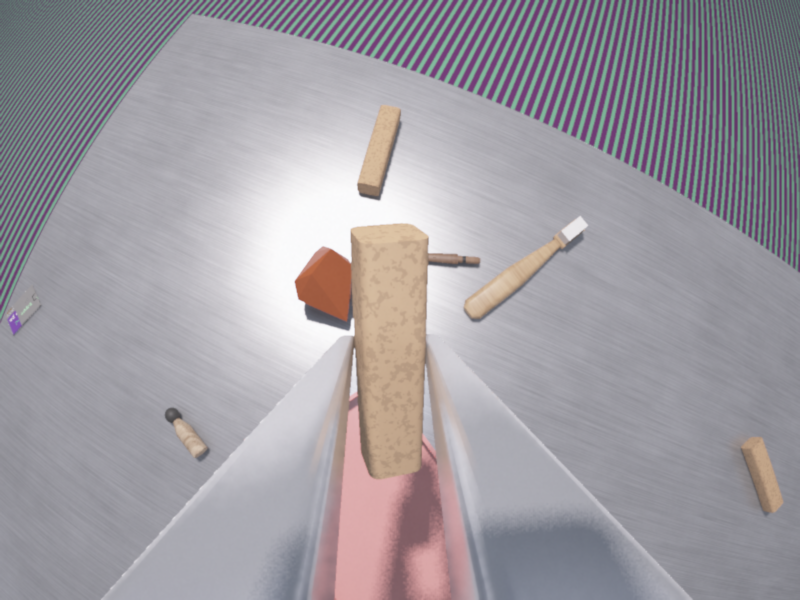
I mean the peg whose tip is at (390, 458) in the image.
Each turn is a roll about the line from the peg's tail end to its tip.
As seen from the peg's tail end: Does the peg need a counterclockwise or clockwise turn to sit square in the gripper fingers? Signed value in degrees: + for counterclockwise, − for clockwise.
-16
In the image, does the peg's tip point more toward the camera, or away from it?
away
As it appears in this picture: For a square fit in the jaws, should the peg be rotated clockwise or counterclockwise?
clockwise
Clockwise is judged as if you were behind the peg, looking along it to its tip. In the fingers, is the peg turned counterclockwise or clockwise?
counterclockwise
